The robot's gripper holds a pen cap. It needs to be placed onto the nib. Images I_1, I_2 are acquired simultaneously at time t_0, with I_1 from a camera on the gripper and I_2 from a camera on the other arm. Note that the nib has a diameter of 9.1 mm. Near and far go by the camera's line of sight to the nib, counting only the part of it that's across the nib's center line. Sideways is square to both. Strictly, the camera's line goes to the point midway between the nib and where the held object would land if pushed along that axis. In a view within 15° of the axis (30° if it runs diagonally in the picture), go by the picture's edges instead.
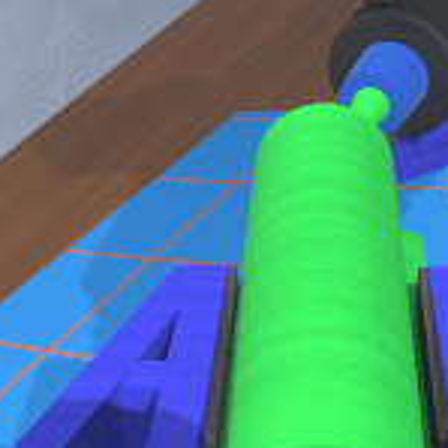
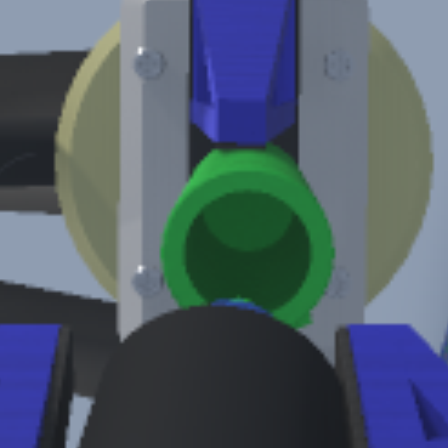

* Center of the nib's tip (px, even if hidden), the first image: [356, 126]
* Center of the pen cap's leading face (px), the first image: [324, 165]
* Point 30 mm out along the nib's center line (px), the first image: [248, 270]
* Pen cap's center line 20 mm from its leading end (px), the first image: [323, 260]
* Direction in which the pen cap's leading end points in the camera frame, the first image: [0.00, -0.37, 0.93]
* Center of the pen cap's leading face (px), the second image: [247, 253]
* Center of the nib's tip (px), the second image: [240, 313]
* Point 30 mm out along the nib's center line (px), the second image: [269, 158]
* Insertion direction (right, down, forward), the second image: [-0.11, 0.37, -0.92]
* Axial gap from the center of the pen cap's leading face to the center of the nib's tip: 10.0 mm
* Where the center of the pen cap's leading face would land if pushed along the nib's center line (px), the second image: [236, 313]
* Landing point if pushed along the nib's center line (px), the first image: [356, 123]

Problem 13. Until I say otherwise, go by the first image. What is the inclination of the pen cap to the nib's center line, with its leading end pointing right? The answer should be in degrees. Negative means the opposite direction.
-14

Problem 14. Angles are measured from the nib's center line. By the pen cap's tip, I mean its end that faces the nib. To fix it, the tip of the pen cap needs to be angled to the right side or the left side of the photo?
It needs to be angled to the right side.

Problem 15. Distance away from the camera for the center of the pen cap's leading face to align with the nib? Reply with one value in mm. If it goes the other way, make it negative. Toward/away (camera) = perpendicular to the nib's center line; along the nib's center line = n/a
0.3

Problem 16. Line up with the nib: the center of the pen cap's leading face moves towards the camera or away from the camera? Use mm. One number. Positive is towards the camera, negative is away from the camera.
-0.3

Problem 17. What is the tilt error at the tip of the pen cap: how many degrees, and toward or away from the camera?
15° away from the camera

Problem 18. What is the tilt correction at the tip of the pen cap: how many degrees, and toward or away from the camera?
15° toward the camera

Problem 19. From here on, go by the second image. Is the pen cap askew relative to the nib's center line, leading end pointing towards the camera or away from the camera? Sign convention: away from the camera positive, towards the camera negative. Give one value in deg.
-21

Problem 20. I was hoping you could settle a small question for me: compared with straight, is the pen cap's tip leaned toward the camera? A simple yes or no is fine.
Yes
